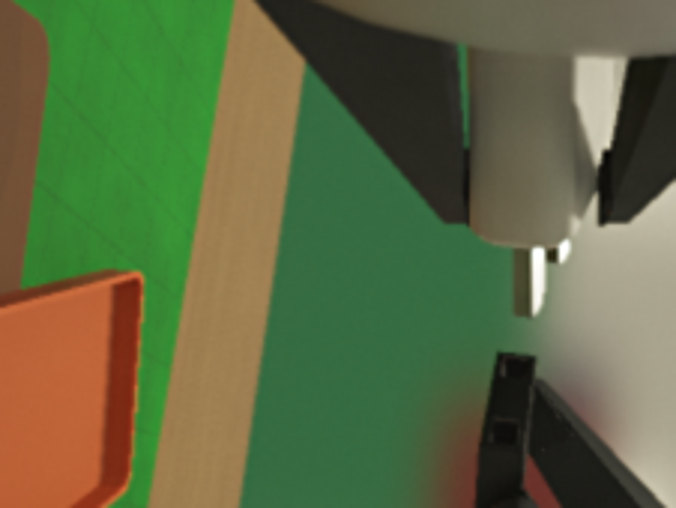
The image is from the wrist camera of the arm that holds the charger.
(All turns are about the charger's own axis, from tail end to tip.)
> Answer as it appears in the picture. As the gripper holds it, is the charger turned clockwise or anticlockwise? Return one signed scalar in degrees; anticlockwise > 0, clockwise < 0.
-16.1

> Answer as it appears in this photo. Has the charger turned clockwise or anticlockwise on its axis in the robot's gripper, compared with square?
Clockwise
